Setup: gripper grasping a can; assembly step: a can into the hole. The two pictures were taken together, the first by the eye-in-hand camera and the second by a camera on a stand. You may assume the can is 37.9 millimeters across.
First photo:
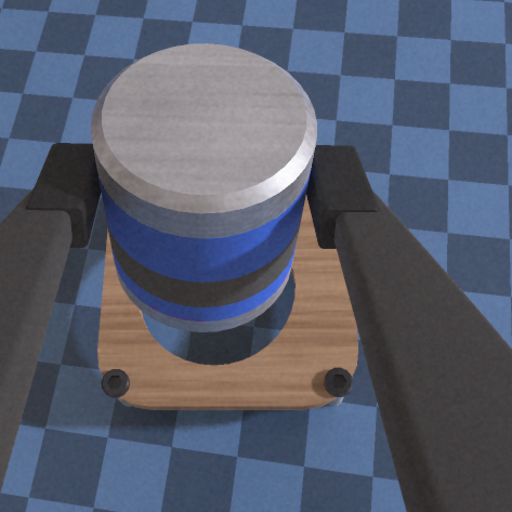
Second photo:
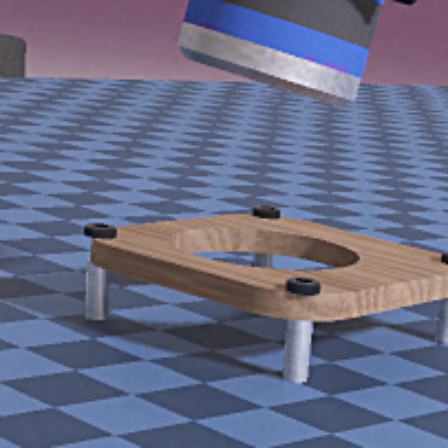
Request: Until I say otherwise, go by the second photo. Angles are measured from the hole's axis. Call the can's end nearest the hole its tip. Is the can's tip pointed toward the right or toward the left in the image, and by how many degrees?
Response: Toward the left, 11°

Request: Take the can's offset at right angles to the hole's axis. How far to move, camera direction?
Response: 4.2 mm away from the camera.

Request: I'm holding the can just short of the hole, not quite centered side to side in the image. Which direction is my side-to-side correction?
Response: Rightward.

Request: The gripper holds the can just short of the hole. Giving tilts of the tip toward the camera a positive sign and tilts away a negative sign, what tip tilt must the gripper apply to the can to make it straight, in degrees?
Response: -5°

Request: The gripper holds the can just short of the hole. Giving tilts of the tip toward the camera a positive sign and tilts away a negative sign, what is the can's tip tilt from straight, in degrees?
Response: +5°
